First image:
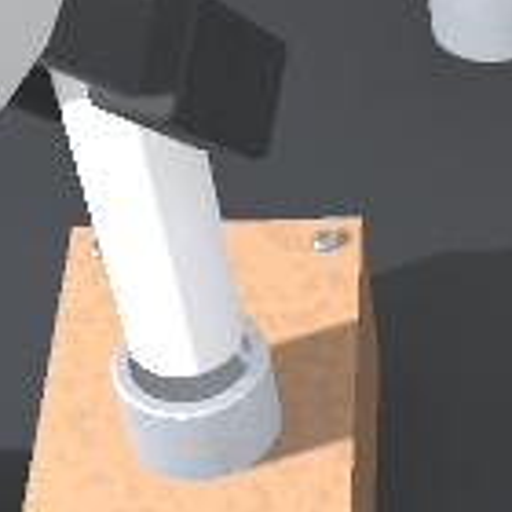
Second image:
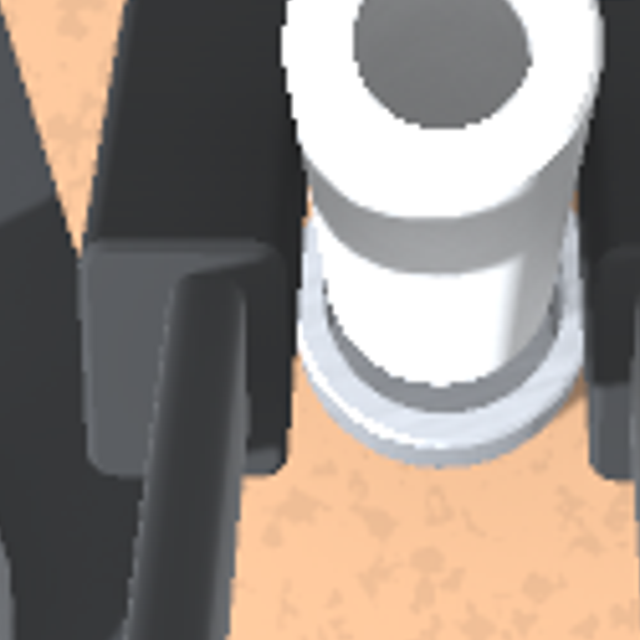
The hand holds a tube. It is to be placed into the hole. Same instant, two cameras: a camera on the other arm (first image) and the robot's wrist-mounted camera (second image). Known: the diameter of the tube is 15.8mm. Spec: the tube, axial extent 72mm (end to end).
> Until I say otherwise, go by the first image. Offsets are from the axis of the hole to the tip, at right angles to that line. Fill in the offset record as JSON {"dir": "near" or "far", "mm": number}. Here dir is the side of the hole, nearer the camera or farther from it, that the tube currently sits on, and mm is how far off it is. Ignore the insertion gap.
{"dir": "far", "mm": 1}
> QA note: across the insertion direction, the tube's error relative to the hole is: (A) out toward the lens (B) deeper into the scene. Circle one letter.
B
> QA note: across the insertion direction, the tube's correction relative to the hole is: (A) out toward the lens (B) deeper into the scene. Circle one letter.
A
